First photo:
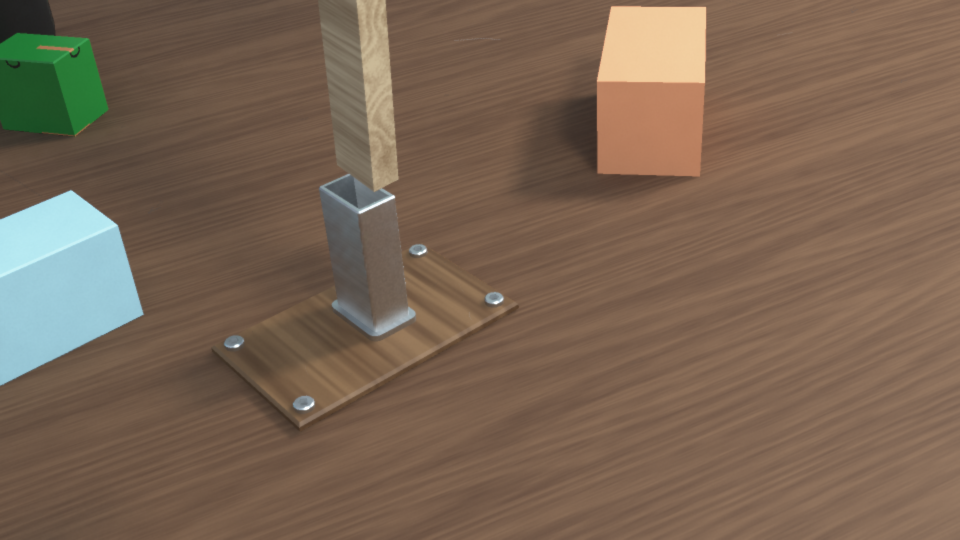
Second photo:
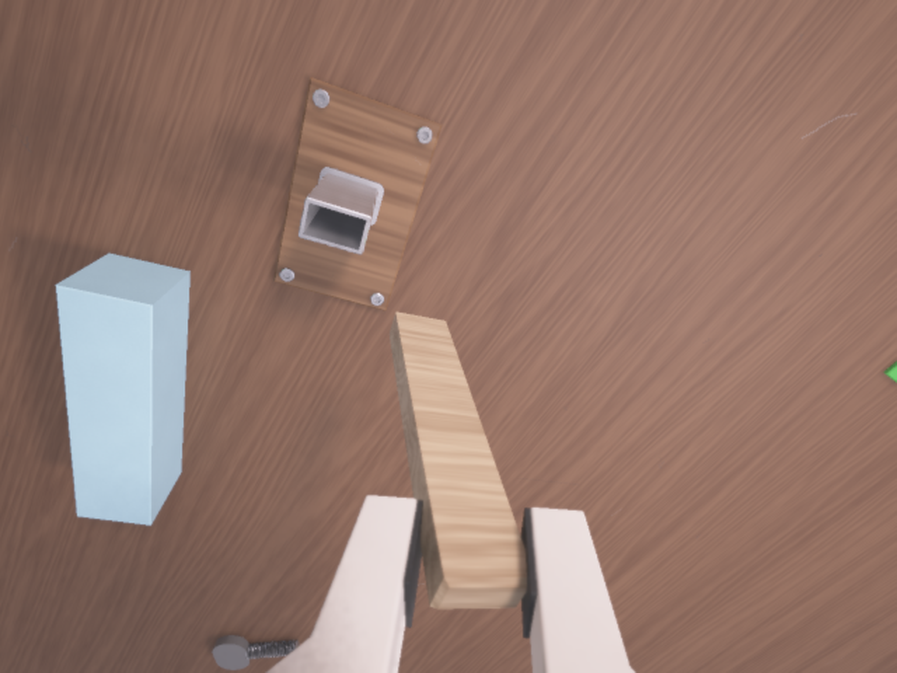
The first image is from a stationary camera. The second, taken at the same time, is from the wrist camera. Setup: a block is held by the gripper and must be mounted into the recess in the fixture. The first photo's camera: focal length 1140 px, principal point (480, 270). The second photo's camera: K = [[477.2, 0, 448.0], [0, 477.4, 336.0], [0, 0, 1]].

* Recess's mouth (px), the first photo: (356, 191)
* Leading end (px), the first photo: (367, 175)
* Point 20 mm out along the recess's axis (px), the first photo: (347, 130)
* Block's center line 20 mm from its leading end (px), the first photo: (361, 110)
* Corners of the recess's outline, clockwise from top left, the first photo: (324, 186), (353, 173), (388, 195), (359, 209)
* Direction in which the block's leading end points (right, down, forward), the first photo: [0.01, 0.75, 0.66]
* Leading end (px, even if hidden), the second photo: (417, 325)
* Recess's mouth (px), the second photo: (334, 227)
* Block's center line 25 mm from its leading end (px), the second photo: (429, 375)
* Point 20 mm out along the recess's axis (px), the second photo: (325, 246)
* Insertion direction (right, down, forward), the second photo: [-0.08, -0.48, 0.88]
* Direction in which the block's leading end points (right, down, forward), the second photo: [-0.18, -0.54, 0.82]
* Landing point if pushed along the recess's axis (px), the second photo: (415, 294)
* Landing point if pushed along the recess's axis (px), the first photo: (378, 253)
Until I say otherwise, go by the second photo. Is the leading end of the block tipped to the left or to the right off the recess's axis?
Left
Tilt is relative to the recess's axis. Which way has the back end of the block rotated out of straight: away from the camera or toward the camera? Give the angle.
Away from the camera, 3°
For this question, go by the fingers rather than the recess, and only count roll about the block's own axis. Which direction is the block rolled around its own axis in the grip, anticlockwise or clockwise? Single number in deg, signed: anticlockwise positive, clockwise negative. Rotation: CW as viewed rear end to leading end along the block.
-17
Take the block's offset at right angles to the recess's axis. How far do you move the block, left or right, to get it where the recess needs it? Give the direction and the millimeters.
30 mm left
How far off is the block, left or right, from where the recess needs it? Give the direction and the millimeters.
30 mm right
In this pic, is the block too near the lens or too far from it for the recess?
Too far
